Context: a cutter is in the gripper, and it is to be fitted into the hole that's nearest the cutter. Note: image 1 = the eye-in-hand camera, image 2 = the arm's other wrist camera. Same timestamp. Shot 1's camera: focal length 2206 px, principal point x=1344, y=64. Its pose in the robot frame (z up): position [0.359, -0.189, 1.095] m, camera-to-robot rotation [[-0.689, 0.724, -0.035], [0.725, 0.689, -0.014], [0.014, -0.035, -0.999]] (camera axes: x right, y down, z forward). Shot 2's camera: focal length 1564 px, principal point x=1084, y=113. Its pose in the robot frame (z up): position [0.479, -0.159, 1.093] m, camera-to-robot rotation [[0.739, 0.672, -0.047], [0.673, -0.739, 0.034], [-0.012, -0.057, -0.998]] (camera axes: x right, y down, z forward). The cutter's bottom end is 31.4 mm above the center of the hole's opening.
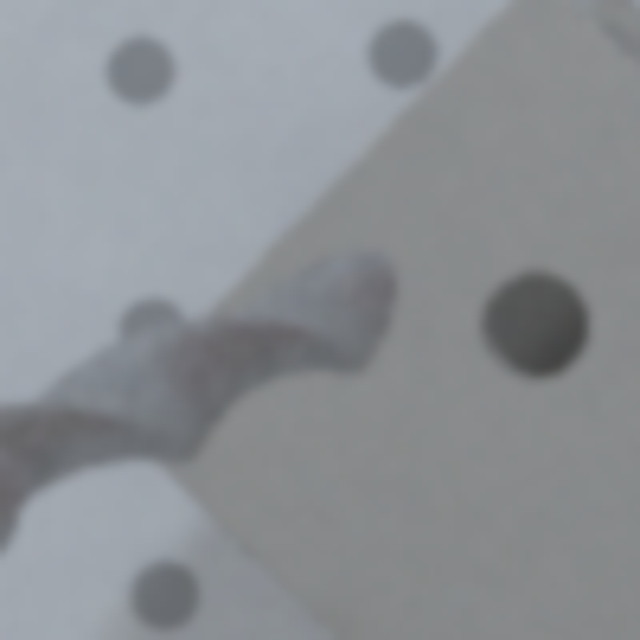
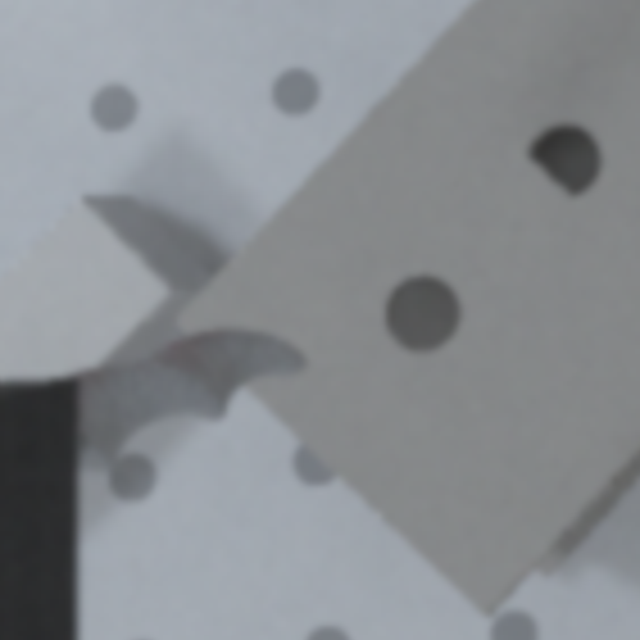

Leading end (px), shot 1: x=367, y=306
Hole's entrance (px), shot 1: x=535, y=325
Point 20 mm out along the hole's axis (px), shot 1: x=452, y=345
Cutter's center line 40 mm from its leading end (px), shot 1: x=55, y=446
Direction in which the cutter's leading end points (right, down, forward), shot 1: [0.04, -0.11, 0.99]
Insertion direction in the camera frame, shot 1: [-0.01, 0.03, 1.00]
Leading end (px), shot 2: x=264, y=355
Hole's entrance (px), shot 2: x=422, y=313
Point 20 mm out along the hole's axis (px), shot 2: x=350, y=325
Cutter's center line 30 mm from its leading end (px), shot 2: x=139, y=403
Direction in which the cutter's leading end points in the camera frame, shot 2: [-0.13, 0.00, 0.99]
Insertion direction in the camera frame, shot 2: [0.01, 0.06, 1.00]
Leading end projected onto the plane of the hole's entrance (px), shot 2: x=391, y=332
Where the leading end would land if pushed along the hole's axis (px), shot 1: x=510, y=281
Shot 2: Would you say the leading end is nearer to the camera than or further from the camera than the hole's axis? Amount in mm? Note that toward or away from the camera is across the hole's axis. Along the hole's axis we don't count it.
Further, 5 mm
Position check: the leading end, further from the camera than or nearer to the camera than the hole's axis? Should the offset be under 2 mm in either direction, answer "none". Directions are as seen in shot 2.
Further
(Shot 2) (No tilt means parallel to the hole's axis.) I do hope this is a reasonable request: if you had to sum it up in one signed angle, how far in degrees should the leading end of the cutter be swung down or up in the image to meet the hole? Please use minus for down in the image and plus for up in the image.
-4°
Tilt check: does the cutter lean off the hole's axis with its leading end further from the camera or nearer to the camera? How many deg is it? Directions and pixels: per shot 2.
Further, 8°
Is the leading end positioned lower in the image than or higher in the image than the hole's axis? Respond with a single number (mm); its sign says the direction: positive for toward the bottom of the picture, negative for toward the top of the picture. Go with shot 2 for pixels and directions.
2
